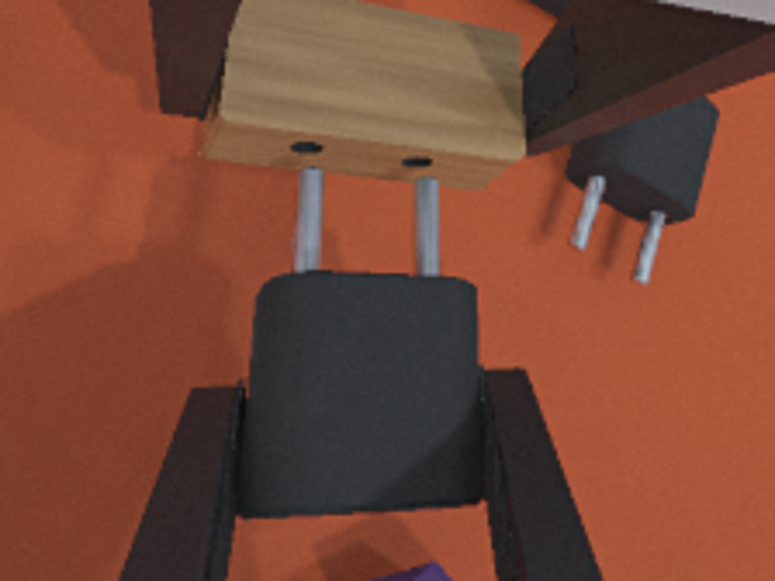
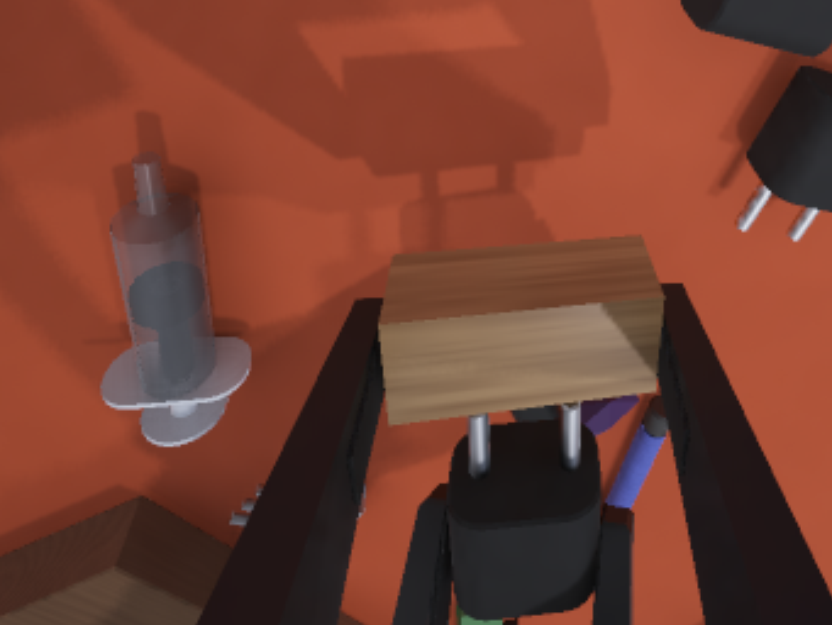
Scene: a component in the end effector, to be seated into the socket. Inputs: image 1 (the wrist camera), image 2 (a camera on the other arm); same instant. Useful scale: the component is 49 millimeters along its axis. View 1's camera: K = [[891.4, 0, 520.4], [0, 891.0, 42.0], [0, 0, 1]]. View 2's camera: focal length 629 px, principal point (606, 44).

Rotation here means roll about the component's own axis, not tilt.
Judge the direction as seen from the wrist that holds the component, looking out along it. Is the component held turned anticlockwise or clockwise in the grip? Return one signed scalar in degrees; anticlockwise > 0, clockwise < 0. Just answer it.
-14
